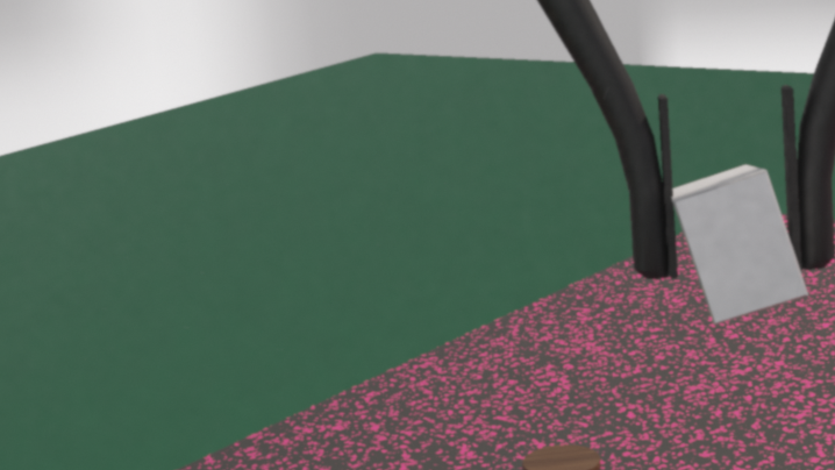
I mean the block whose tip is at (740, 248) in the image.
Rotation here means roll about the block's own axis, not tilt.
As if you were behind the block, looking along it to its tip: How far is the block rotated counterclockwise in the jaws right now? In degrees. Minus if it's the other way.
-14.7
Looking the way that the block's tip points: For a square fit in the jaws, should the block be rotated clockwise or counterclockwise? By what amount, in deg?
14.7° counterclockwise
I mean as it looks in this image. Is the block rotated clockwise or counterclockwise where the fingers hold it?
Counterclockwise
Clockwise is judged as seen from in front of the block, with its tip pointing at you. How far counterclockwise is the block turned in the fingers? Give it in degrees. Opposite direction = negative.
14.7
